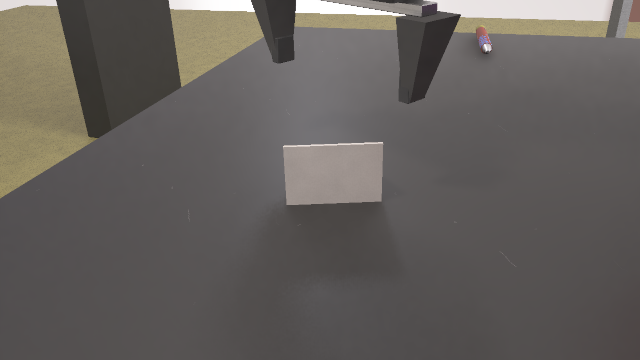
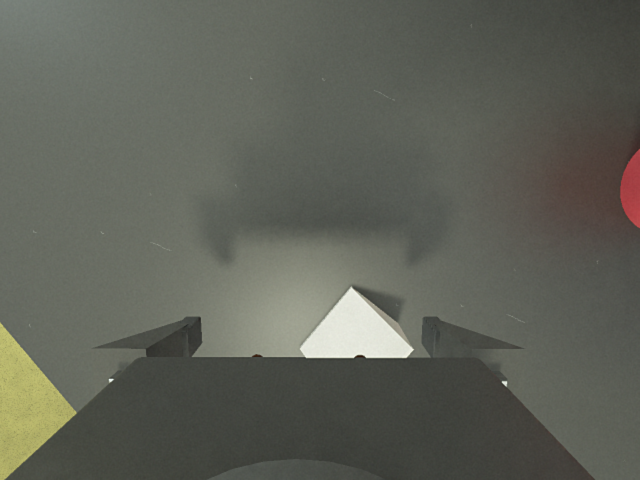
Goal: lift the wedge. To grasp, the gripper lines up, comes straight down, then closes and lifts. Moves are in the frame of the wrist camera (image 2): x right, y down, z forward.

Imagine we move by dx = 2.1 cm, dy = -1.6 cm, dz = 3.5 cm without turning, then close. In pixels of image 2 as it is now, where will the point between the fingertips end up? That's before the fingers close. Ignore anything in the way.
(348, 287)

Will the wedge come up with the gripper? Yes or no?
No

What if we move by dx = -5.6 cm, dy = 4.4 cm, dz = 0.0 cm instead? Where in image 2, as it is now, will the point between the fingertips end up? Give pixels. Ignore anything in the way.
(197, 418)

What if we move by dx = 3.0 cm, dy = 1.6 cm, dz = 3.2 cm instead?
(364, 342)

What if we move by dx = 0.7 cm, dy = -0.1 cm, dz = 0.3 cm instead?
(325, 327)

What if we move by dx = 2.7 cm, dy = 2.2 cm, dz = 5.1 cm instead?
(355, 342)
